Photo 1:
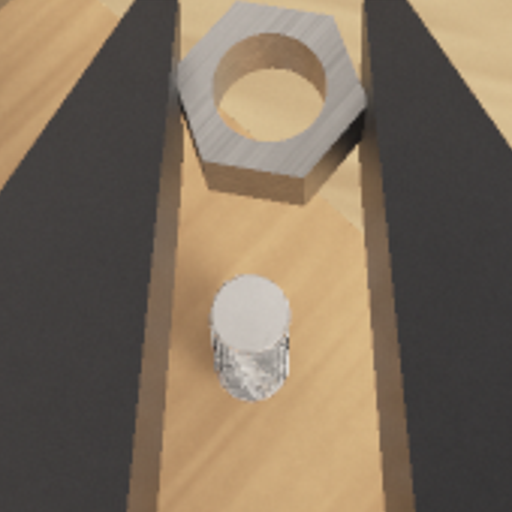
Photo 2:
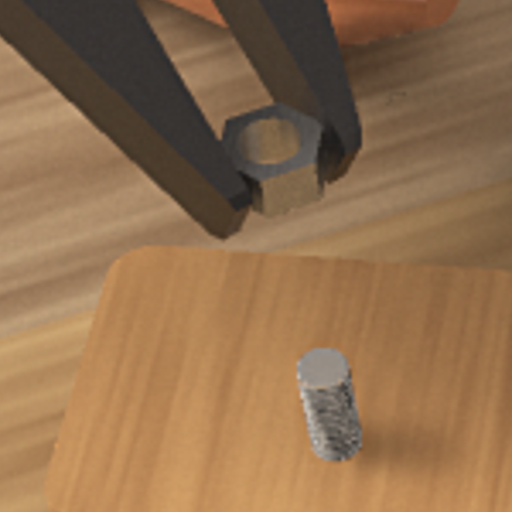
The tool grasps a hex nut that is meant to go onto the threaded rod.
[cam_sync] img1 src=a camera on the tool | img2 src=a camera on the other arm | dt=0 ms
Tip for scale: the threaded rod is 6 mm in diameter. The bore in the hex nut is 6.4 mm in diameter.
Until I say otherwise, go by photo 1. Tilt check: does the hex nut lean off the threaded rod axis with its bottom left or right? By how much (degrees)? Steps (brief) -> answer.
Bottom at (272, 120)
10 mm back along its center line: (266, 50)
If it were straight, that would be at (272, 45)
The difference has a component of 5.8 px left
At about 18.84 px/mm, that's 5.8 / 18.84 = 0.3 mm
Its top leans asin(0.3 / 10) = 2° that way, so its bottom points right
Final answer: 2 degrees right
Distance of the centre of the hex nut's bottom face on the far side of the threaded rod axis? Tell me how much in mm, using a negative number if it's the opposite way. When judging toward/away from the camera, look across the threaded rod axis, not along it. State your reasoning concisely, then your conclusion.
Photo 1: bottom at (272, 120), threaded rod at (249, 312)
Photo 2: bottom at (277, 180), threaded rod at (322, 366)
Let g be the gap along the axis, d the offset away from photo 1's camera, and s the offset to the right in photo 1
s ≈ 1.6 mm
In photo 1 it looks 10.6 mm out along the axis: 0.29 g + 0.96 d - 0.02 s = 10.6
In photo 2 it looks 18.5 mm out along the axis: 0.65 g - 0.69 d - 0.32 s = 18.5
Solving: g = 31.0 mm, d = 1.7 mm
Final answer: +1.7
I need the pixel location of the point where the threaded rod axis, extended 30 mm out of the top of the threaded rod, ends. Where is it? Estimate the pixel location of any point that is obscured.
(244, 154)
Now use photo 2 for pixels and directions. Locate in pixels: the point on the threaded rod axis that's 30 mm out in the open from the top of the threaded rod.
(282, 169)
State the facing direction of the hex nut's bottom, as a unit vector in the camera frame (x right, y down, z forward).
[0.01, 0.55, 0.83]
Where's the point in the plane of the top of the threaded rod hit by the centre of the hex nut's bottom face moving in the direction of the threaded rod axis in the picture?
(318, 383)
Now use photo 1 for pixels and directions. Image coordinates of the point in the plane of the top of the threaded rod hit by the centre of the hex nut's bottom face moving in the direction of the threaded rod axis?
(271, 288)
